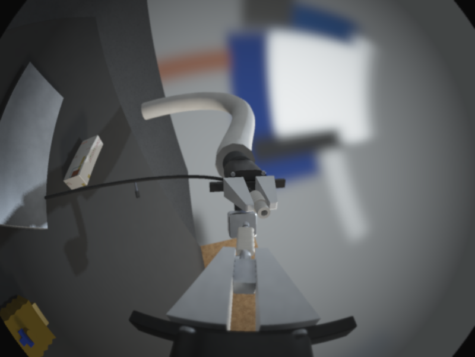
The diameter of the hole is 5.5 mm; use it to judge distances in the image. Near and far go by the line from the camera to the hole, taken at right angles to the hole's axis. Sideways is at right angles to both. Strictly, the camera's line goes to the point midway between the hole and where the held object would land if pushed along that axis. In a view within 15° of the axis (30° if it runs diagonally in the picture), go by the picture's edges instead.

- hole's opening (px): (264, 213)
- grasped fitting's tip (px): (245, 222)
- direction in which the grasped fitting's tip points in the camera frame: [0.04, -0.32, 0.95]
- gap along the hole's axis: 7.8 mm
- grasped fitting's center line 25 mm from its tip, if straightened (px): (253, 243)
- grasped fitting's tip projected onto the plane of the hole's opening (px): (243, 217)

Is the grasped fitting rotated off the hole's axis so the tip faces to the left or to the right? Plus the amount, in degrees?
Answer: 11 degrees right

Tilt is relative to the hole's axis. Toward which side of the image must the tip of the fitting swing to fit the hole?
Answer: Left

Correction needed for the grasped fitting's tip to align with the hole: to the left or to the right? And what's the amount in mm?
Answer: 15.9 mm right

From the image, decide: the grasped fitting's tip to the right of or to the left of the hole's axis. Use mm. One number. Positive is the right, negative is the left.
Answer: -15.9
